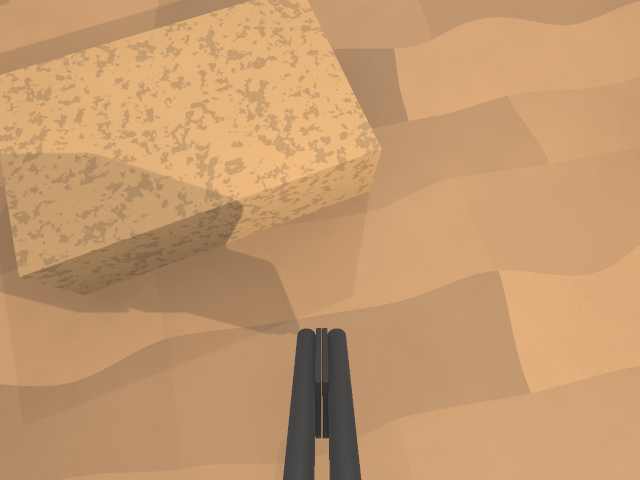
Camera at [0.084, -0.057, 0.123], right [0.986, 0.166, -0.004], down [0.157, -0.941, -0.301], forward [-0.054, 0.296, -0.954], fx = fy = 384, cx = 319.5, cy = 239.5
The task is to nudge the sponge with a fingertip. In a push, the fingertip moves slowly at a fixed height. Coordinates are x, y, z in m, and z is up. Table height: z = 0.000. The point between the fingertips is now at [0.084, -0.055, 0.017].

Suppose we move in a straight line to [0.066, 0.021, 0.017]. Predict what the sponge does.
It slides, and turns counterclockwise by about 30° (seen from above).

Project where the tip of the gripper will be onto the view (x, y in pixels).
[306, 103]

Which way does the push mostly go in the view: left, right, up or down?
up
